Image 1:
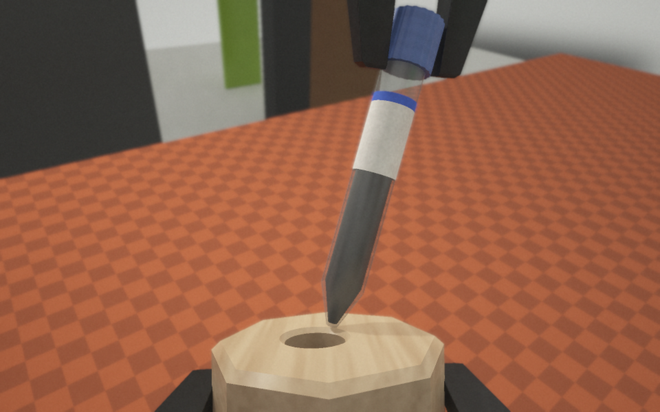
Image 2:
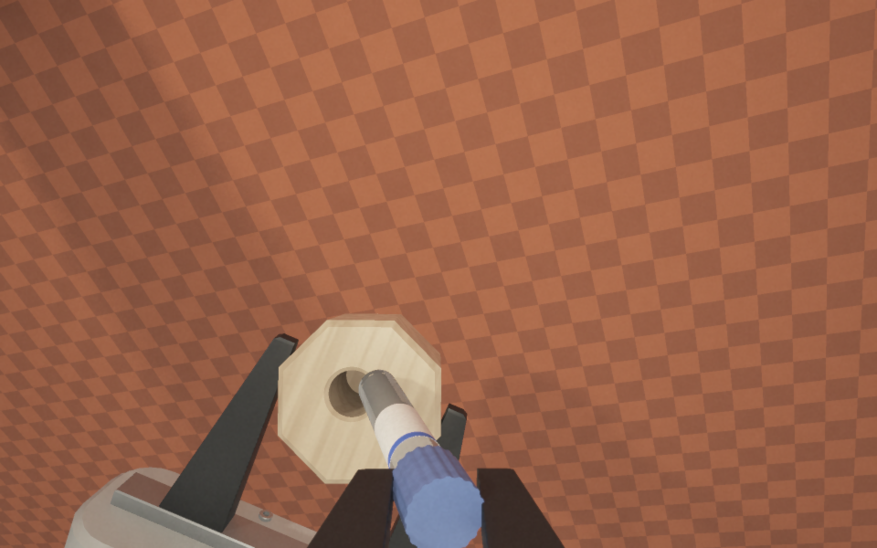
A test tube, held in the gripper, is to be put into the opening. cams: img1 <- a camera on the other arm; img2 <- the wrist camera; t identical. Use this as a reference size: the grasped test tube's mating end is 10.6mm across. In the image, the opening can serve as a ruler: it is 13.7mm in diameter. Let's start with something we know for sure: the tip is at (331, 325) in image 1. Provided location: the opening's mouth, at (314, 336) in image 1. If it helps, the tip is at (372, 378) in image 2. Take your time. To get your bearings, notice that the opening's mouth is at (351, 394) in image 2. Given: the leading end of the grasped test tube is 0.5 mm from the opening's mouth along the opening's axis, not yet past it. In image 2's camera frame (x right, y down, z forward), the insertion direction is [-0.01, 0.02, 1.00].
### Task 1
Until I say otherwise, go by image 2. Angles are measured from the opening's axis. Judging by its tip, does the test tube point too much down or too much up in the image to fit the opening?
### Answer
up

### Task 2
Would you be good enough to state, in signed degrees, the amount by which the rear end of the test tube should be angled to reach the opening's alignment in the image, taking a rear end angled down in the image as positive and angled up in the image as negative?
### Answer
-7.1°

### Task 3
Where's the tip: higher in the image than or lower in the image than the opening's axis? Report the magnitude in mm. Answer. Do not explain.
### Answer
higher, 4.7 mm

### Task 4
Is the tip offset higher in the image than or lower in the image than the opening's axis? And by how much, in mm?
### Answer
higher, 4.7 mm

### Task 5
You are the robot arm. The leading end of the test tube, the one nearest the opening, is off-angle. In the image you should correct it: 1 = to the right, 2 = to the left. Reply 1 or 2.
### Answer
1

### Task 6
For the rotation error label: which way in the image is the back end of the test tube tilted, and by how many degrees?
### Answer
Right, 15.0°
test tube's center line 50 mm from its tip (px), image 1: (387, 125)
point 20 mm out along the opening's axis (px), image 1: (313, 247)
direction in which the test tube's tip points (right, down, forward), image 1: [-0.27, 0.96, 0.00]
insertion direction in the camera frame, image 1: [0.02, 1.00, -0.01]
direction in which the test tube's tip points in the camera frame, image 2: [-0.27, -0.10, 0.96]
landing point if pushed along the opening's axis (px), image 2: (372, 378)
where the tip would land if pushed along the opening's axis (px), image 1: (331, 327)
